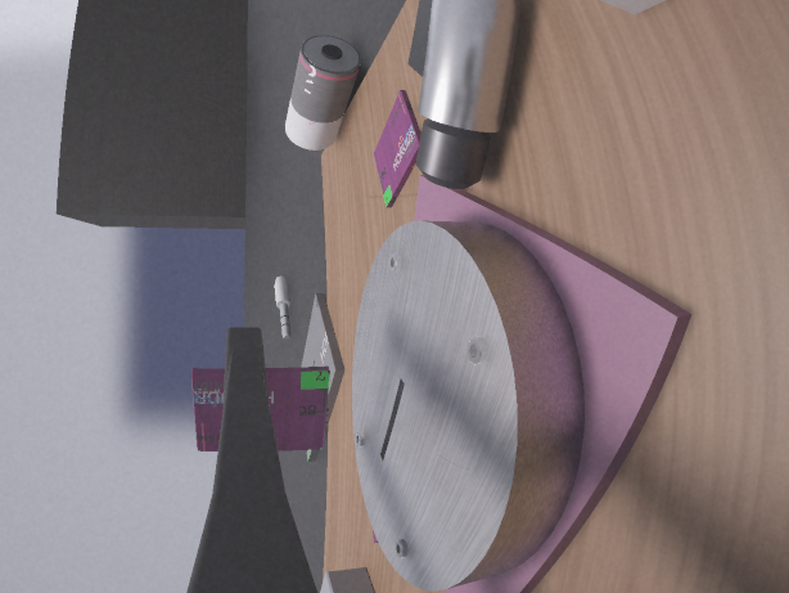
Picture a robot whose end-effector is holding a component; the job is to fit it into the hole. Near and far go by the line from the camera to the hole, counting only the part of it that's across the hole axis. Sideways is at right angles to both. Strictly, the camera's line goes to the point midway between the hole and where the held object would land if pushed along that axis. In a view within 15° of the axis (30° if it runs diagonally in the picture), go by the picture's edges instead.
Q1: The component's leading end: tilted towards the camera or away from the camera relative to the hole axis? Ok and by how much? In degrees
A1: Towards, 5°
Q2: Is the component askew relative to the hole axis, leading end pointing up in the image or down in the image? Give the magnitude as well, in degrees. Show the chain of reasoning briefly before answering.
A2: Leading end at (326, 409)
30 mm back along its center line: (202, 411)
If it were straight, that would be at (202, 412)
The difference has a component of 0.3 px up in the image
At about 4.07 px/mm, that's 0.3 / 4.07 = 0.1 mm
Its rear end leans asin(0.1 / 30) = 0° that way
Answer: 0°
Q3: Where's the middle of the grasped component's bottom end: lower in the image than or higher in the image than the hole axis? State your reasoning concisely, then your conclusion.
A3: Leading end at (326, 409), hole at (390, 422)
Gap along the axis ≈ 14.3 mm
Pushed straight in, it lands at (380, 406)
Its miss has a component of 17.3 px up in the image
Scale that way ≈ 4.0 px/mm
Offset = 17.3 / 4.0 = 4.3 mm
Answer: Higher
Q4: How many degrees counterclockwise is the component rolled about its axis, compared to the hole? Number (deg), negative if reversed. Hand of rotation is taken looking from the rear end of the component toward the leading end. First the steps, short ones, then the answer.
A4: Across its leading end, its midline runs from (322, 446) to (329, 368)
Matched to the hole, that would run from (322, 444) to (330, 370)
So it's rolled about 4° counterclockwise
Answer: +4
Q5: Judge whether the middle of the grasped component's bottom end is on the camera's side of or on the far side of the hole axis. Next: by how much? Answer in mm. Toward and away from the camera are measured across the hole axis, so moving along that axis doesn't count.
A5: Far side, 6.3 mm
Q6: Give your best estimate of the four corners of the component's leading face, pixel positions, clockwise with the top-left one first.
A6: (328, 366), (330, 370), (323, 449), (321, 444)
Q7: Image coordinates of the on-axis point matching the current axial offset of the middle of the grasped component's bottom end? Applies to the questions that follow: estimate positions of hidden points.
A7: (333, 427)
